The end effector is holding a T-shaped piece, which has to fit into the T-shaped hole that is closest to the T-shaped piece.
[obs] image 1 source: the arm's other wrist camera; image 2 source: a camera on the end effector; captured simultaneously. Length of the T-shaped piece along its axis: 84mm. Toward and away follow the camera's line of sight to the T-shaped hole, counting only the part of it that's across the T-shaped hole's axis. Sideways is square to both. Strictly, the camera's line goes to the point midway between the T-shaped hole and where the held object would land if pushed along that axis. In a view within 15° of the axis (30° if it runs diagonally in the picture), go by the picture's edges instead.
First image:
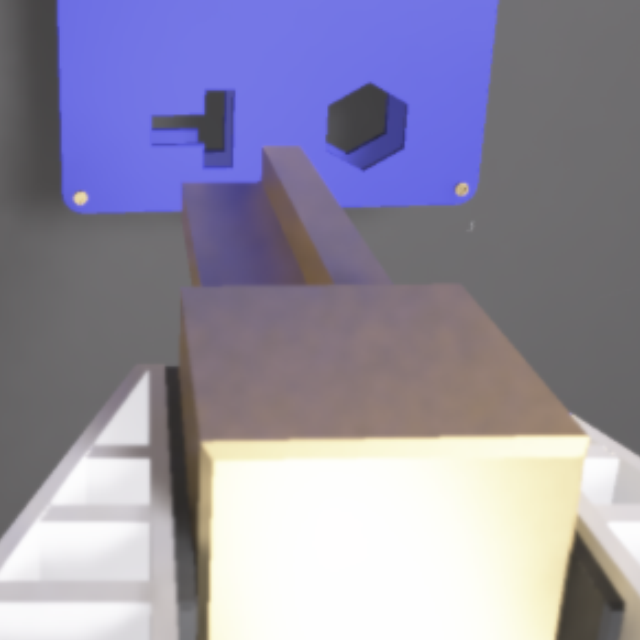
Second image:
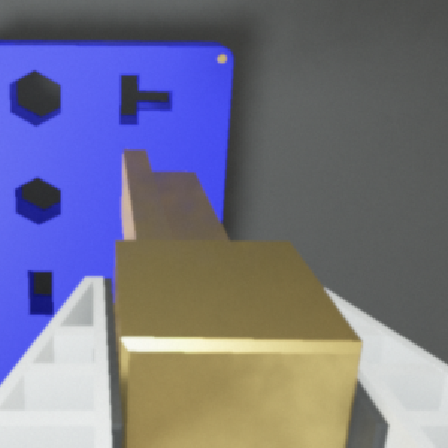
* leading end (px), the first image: [239, 201]
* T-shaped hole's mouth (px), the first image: [192, 130]
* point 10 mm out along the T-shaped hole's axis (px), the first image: [196, 141]
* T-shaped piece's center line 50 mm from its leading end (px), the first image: [296, 359]
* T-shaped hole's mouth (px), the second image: [146, 100]
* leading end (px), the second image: [158, 183]
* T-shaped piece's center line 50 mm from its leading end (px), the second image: [188, 284]
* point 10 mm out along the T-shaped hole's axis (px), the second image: [148, 106]
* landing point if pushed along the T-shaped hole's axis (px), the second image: [144, 118]
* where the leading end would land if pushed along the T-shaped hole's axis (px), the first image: [195, 101]
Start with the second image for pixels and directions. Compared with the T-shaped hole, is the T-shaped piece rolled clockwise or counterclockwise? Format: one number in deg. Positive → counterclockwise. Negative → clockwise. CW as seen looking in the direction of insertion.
0.0
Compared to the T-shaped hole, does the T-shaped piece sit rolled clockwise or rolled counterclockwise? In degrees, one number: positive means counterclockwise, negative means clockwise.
0.0
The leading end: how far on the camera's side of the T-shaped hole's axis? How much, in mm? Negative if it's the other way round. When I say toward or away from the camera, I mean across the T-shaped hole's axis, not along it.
-8
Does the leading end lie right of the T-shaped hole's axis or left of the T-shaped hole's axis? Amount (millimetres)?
left, 3 mm
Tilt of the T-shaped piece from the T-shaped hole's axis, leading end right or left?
left
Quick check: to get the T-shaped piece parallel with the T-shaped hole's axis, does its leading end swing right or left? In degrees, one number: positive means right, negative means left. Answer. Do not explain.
2.0
